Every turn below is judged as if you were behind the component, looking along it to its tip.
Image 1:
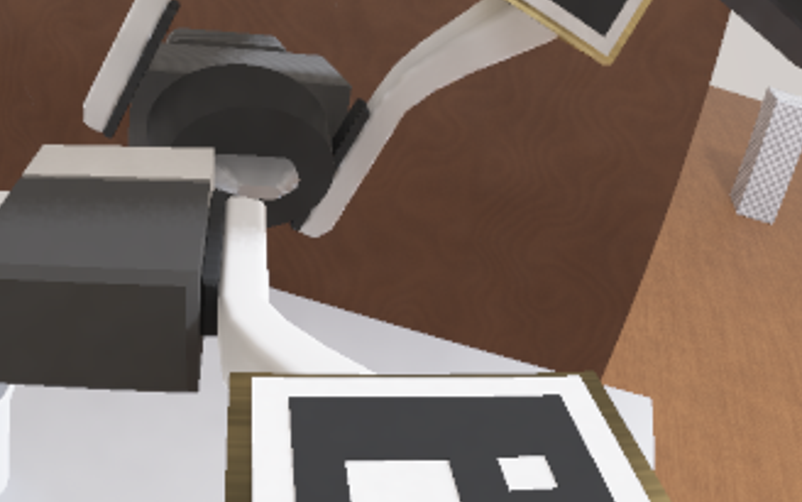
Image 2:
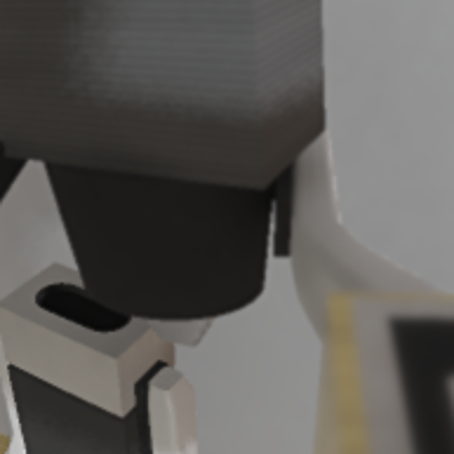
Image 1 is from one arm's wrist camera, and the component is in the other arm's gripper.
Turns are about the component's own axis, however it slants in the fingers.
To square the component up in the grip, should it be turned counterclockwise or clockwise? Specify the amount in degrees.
counterclockwise, 22°
